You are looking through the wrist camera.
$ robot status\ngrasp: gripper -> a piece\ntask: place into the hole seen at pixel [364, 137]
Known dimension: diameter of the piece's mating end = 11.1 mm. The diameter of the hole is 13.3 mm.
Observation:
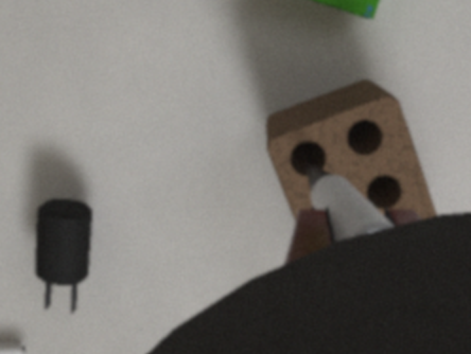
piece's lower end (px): (308, 166)
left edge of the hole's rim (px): (346, 137)
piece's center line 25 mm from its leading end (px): (318, 178)
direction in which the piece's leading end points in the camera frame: [-0.08, -0.24, 0.97]
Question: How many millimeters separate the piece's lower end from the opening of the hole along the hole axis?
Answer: Unclear from nearly end-on: probably 0 to 21 mm. A look from the side would help.
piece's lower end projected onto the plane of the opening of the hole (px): (307, 163)
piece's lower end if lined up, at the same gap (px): (367, 140)
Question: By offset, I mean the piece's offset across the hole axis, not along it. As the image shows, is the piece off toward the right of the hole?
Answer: No
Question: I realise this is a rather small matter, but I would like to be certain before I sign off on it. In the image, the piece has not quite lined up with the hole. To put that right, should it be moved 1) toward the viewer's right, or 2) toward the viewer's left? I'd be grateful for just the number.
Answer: 1
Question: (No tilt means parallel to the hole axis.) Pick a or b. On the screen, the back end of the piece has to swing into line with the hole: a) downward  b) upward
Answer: a
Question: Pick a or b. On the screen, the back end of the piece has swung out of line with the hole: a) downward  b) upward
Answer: b
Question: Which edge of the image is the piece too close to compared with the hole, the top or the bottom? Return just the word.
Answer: bottom
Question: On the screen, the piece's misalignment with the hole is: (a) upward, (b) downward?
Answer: (b) downward
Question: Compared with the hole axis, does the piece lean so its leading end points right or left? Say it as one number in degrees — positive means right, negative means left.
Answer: -3
